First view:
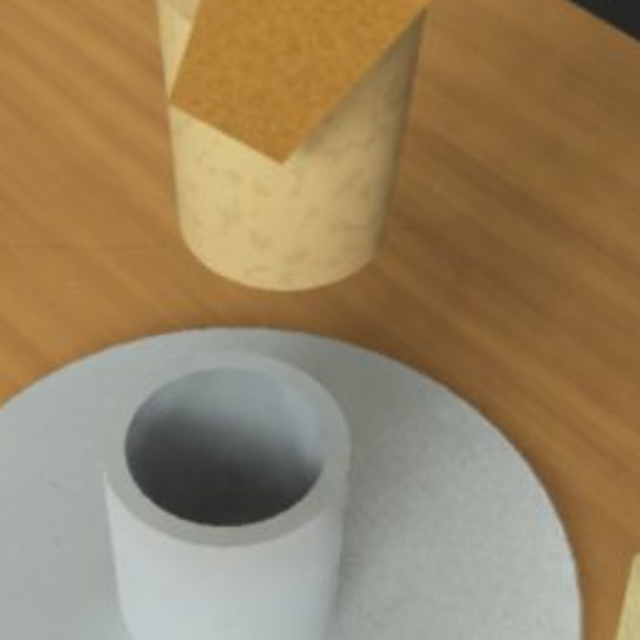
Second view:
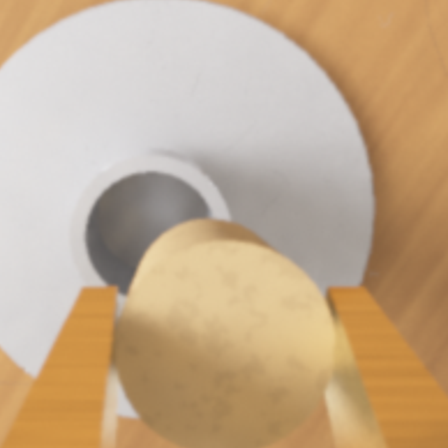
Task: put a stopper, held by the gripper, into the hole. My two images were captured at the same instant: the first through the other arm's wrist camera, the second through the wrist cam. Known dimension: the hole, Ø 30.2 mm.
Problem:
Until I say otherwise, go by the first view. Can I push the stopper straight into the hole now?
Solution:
No. Move the stopper 7.8 mm left and 9.7 mm to the near side. Then guide it straight in.
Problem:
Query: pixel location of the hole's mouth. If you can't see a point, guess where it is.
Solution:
[225, 444]
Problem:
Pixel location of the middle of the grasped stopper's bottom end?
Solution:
[284, 214]
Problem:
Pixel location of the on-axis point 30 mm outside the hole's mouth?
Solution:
[223, 302]
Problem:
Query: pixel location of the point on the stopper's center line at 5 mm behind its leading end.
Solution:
[285, 185]
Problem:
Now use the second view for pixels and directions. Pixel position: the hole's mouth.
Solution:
[150, 237]
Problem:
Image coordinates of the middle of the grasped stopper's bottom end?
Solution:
[209, 293]
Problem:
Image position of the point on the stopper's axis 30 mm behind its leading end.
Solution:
[221, 336]
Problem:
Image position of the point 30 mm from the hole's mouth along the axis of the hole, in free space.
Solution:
[148, 260]
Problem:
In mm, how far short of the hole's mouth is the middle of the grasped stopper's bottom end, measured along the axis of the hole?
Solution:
36.6 mm
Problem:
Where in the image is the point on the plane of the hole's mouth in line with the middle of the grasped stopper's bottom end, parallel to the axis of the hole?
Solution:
[201, 258]
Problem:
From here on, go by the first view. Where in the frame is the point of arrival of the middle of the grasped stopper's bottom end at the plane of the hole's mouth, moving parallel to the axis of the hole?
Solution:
[278, 394]
